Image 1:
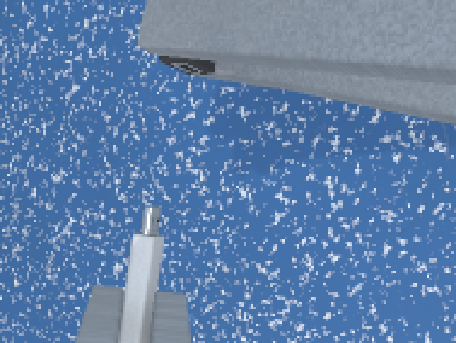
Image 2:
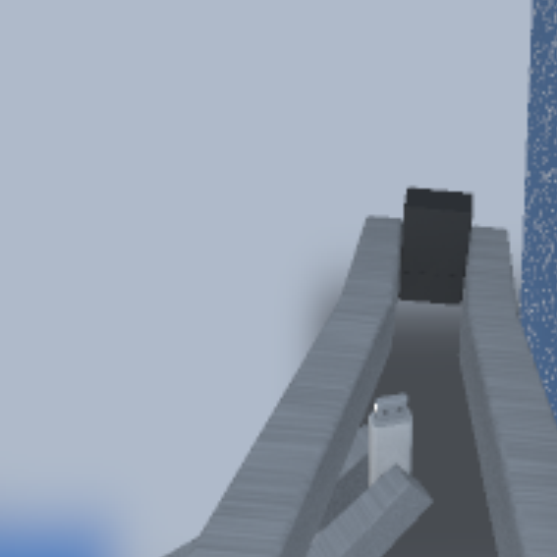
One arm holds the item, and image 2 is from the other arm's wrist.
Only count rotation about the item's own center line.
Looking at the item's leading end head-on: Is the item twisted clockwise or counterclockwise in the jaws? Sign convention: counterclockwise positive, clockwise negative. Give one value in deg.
-17

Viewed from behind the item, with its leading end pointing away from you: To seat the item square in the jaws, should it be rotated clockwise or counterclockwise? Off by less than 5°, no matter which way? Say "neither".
Clockwise

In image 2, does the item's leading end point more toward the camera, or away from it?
Toward

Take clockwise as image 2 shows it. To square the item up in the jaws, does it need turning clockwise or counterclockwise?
Counterclockwise
